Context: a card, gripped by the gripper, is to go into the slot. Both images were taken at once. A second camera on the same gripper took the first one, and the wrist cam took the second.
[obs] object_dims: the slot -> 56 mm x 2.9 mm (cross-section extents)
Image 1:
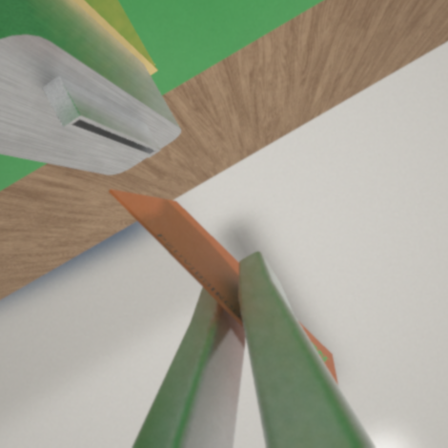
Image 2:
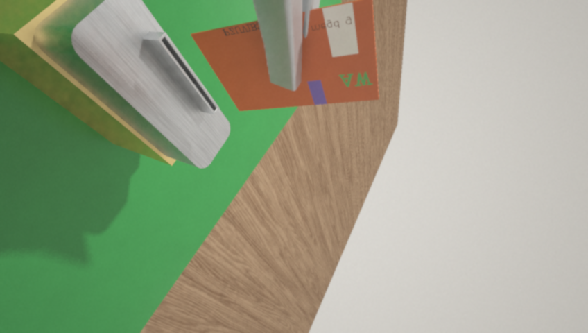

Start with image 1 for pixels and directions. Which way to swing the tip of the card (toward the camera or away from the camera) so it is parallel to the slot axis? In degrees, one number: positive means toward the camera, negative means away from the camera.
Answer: 6.5
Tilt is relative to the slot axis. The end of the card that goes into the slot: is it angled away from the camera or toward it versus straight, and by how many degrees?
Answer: Away from the camera, 6.5°
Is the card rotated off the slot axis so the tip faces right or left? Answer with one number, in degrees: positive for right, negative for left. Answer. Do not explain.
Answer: -15.5
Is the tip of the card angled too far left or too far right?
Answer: Too far left
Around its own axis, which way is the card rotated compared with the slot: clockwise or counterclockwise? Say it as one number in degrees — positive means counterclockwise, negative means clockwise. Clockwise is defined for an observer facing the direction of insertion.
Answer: -1.1
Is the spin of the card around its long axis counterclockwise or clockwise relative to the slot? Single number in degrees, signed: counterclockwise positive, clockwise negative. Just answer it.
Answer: -1.1
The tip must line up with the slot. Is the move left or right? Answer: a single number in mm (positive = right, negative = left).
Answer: 1.1
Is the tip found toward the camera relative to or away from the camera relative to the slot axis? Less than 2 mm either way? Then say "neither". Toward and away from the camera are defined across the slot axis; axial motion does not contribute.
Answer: Toward
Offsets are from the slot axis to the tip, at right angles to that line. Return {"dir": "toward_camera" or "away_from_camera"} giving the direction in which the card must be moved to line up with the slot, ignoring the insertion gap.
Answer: {"dir": "away_from_camera"}
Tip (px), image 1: (148, 196)
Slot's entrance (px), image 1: (122, 141)
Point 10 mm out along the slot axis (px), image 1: (135, 165)
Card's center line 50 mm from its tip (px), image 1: (254, 301)
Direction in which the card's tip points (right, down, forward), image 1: [-0.71, -0.69, 0.13]
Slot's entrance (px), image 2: (193, 79)
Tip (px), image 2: (218, 77)
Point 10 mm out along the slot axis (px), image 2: (204, 80)
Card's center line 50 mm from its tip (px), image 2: (302, 66)
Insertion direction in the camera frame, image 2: [-0.86, -0.25, 0.45]
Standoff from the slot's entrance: 23.2 mm
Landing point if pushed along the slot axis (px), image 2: (189, 73)
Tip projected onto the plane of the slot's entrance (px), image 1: (116, 138)
